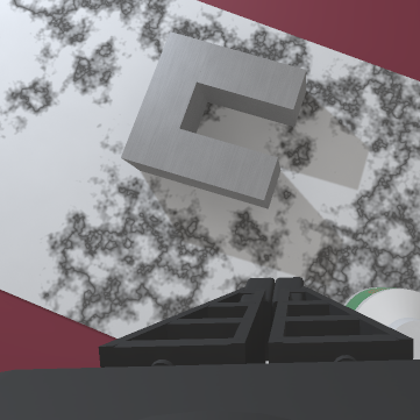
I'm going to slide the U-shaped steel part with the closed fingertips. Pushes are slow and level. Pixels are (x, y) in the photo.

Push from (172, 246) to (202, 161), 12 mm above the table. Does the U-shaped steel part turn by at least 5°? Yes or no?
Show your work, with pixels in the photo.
In the photo, it goes mostly up.
The center of mass is at (213, 120).
The push's line passes through the center of mass.
Pushing up, through the center of mass, slides it with almost no turn.
Answer: No
